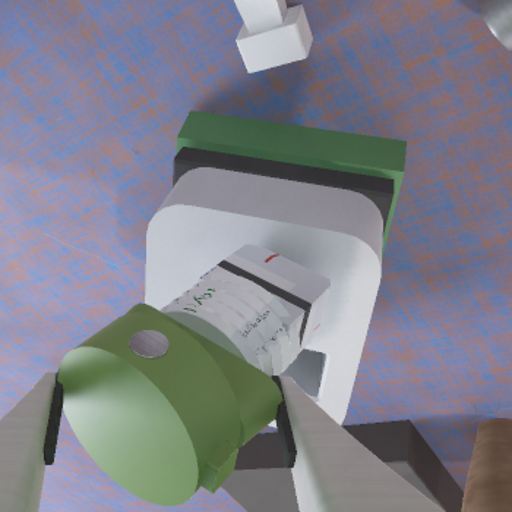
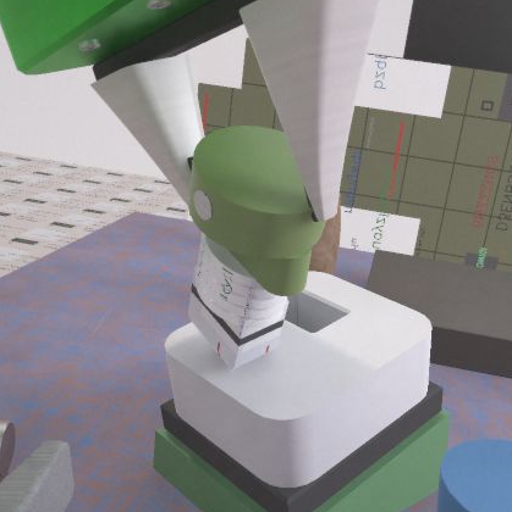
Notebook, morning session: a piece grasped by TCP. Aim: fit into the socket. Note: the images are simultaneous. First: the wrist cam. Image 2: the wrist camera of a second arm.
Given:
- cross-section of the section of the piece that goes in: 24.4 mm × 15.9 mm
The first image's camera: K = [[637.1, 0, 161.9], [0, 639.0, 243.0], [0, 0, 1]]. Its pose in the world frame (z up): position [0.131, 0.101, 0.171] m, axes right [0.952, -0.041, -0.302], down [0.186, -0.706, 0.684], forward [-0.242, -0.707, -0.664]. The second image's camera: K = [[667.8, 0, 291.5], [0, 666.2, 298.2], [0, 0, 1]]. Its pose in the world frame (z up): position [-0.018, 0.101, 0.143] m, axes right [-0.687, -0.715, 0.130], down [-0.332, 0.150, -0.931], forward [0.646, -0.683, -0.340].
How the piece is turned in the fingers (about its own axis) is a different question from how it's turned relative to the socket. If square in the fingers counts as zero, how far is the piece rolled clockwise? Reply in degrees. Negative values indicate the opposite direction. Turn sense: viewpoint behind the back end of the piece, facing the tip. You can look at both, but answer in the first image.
4
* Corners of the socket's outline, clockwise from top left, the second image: (260, 305), (296, 287), (348, 311), (312, 331)
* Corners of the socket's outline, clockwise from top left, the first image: (237, 335), (327, 355), (317, 399), (232, 379)
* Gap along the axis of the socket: 4.0 mm
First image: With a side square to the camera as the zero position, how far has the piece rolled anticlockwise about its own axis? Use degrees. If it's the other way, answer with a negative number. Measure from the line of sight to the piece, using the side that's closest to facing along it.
28
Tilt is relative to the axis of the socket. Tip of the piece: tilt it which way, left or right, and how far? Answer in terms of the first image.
21° to the left
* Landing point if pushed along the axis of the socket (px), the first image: (289, 274)
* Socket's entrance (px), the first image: (277, 367)
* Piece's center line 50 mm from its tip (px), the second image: (256, 211)
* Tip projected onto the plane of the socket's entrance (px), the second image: (231, 348)
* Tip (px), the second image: (230, 338)
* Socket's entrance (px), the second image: (304, 308)
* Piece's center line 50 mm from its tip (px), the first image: (167, 388)
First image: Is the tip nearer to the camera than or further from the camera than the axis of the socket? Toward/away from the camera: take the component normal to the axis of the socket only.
Nearer
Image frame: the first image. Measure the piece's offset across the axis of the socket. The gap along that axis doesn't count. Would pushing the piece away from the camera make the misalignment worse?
No
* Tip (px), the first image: (287, 282)
